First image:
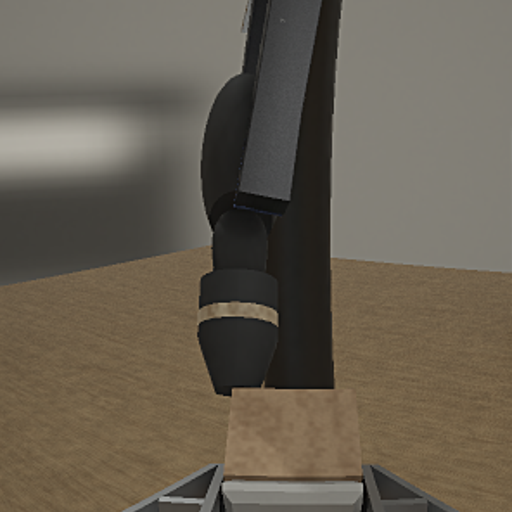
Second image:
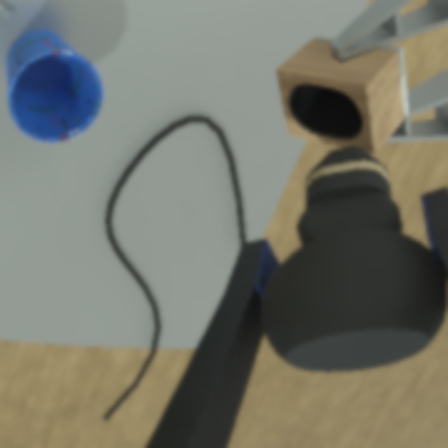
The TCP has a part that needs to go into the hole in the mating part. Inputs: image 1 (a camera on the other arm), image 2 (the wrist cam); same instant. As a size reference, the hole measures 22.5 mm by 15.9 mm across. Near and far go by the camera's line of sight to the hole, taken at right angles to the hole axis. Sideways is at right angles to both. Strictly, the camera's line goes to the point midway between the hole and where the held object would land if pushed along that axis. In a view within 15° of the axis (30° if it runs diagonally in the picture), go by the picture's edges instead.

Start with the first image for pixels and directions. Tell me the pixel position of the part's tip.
[236, 391]
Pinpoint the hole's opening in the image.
[294, 434]
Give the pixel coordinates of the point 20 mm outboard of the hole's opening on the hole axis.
[295, 362]
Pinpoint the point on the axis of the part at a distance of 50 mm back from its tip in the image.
[243, 167]
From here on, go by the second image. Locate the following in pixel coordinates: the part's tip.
[346, 159]
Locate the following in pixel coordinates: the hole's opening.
[324, 112]
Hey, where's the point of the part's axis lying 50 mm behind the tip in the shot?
[353, 296]
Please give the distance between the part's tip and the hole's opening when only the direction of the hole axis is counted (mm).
5 mm
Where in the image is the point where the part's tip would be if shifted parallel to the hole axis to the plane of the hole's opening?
[353, 150]
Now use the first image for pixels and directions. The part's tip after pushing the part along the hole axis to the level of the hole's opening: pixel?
[235, 409]
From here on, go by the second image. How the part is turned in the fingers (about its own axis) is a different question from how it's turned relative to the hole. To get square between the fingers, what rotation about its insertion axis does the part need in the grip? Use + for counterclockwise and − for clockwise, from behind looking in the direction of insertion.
8°
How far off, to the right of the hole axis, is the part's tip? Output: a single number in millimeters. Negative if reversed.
+13
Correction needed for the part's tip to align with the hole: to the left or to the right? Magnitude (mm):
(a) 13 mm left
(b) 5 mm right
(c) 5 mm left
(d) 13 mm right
a
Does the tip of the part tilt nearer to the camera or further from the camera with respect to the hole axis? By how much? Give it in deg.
further, 20 deg
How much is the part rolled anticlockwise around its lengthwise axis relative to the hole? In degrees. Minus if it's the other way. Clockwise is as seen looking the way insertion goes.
+4
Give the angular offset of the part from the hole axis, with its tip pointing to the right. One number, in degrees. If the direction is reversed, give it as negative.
-23
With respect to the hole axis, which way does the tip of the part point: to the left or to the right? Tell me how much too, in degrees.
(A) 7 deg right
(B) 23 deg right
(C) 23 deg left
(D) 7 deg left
C
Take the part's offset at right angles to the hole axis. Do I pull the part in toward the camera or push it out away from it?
Pull it in toward the camera, 4 mm.
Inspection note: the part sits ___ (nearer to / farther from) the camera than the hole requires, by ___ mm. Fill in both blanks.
Farther from, 4 mm
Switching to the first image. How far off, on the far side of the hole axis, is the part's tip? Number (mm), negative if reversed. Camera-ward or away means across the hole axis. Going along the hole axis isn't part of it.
-7
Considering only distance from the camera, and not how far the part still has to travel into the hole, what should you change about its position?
Move it farther from the camera
